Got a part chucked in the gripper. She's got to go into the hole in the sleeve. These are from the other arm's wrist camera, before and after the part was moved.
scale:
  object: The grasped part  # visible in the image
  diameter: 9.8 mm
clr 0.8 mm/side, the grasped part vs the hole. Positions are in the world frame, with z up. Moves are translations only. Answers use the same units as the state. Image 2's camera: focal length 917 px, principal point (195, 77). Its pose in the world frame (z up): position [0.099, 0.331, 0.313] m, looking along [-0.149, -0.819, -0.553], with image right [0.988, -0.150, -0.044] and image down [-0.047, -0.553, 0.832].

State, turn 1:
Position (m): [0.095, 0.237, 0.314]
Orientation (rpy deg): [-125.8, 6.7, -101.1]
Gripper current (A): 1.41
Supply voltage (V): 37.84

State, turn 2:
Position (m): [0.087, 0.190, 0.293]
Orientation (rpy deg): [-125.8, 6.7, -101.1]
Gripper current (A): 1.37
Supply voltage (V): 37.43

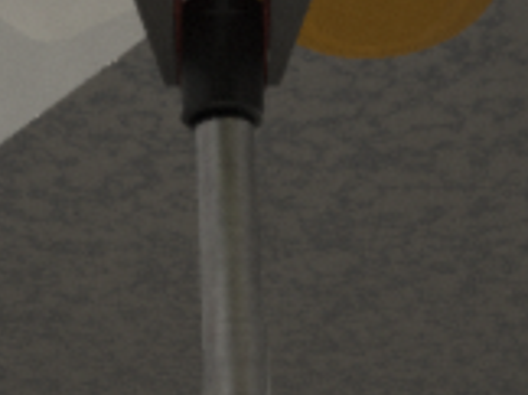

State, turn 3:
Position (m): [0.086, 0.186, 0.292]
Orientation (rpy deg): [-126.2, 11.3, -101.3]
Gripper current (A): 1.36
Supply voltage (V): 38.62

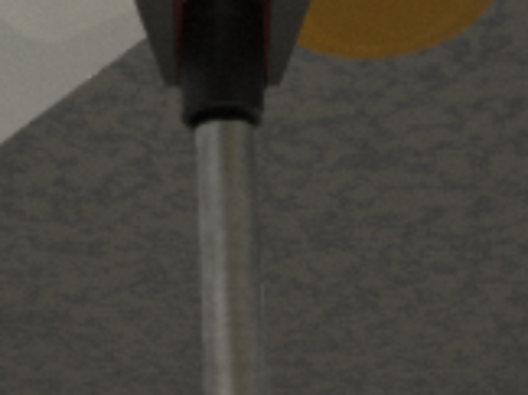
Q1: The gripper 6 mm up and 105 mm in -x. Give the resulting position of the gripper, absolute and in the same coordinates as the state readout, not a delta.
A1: [-0.019, 0.186, 0.298]
